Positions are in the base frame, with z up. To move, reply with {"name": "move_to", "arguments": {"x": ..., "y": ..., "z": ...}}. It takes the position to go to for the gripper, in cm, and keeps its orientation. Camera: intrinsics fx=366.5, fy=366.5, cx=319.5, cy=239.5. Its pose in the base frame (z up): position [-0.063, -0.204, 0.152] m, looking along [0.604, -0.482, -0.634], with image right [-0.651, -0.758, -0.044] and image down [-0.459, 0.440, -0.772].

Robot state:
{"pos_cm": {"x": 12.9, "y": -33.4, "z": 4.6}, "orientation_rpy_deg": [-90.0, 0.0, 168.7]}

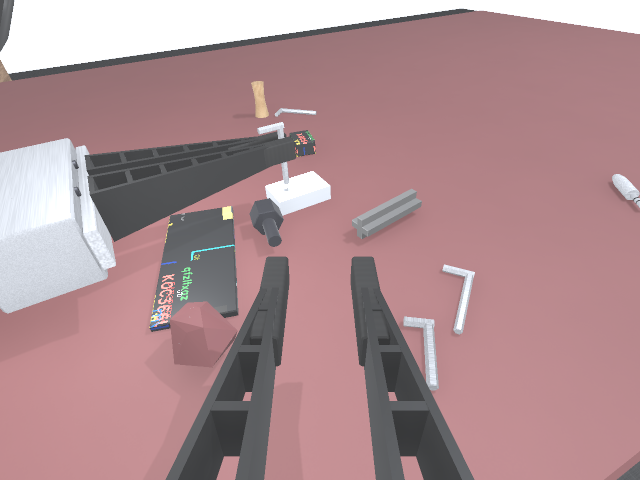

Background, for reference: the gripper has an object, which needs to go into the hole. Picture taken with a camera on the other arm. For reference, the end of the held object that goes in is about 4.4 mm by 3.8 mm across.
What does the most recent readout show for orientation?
[-90.0, 0.0, 168.7]
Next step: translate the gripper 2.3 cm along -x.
{"name": "move_to", "arguments": {"x": 10.6, "y": -33.4, "z": 4.6}}
